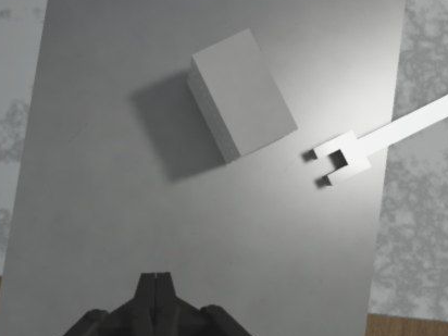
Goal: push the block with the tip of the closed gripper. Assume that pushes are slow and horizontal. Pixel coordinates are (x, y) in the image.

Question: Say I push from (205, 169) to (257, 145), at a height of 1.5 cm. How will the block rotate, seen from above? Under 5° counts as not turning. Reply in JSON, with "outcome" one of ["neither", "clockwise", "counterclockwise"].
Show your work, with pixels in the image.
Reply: In the image, it goes mostly right.
The center of mass is at (236, 103). Projected to the push's height, it's at (233, 107).
The push's line passes below the center of mass.
Pushing right, below the center of mass, turns it counterclockwise.
Answer: {"outcome": "counterclockwise"}
